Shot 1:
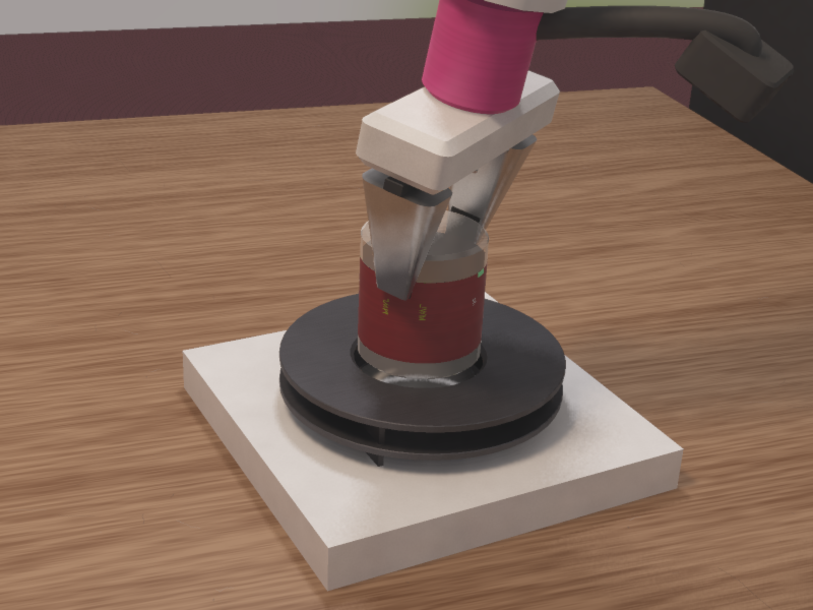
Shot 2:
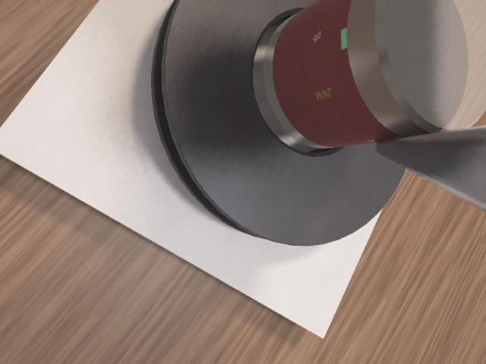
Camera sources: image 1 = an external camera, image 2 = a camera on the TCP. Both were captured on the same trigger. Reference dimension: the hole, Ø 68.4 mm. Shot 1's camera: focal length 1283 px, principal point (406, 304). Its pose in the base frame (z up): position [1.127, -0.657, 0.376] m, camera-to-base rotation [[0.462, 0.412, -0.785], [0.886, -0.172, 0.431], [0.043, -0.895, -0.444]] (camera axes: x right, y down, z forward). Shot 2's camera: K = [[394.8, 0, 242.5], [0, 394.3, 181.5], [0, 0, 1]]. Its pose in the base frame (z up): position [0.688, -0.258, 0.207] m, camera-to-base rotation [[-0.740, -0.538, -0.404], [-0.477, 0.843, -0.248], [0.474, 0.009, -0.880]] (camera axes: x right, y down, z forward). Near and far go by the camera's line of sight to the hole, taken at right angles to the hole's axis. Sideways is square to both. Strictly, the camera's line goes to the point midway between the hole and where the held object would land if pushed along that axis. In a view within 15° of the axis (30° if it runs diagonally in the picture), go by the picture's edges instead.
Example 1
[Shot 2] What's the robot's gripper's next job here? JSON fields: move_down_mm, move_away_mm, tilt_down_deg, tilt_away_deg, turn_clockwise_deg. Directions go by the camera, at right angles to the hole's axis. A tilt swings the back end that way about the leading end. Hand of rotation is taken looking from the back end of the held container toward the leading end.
{"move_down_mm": 0.1, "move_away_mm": -0.1, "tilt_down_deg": 0, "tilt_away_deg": 0, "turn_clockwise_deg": 0}
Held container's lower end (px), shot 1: (418, 350)
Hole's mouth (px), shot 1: (418, 353)
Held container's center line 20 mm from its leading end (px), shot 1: (420, 317)
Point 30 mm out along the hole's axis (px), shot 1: (421, 302)
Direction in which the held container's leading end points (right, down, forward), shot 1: [-0.04, 0.90, 0.44]
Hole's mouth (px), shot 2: (315, 83)
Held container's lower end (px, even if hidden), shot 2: (317, 82)
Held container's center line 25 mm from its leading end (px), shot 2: (354, 69)
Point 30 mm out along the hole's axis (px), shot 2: (360, 68)
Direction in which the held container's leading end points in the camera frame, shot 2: [-0.47, -0.01, 0.88]
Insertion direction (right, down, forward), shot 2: [-0.47, -0.01, 0.88]
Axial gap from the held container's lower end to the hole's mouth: 1.6 mm
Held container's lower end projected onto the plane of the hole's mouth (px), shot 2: (315, 82)
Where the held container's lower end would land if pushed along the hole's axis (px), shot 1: (418, 353)
